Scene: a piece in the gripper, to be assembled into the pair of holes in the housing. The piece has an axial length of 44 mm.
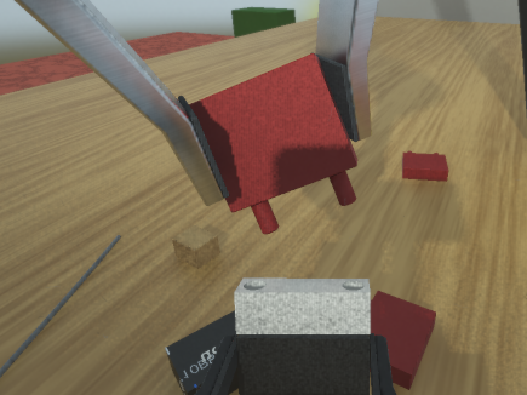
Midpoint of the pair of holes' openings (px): (304, 285)
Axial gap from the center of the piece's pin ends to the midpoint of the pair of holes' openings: 13 mm
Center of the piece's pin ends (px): (309, 217)
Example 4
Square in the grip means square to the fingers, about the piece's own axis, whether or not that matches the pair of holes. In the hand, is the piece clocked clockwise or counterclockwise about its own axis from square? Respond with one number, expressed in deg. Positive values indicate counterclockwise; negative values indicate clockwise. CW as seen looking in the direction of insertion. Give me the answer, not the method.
-26
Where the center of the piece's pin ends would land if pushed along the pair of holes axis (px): (310, 257)
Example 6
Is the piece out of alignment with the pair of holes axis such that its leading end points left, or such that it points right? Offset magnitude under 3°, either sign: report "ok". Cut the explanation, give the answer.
Right
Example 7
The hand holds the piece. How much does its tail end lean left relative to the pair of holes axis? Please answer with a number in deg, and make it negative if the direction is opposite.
+21
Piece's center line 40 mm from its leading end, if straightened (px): (307, 85)
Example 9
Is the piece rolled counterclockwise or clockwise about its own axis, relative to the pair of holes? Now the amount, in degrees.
Clockwise, 3°
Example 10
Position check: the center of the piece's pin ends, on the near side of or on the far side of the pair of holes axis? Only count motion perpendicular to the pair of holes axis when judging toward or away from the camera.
Far side
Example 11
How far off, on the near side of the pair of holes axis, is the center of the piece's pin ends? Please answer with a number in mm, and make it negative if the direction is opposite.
-20
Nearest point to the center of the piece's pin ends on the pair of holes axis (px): (303, 237)
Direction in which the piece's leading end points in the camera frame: [0.36, 0.92, 0.16]
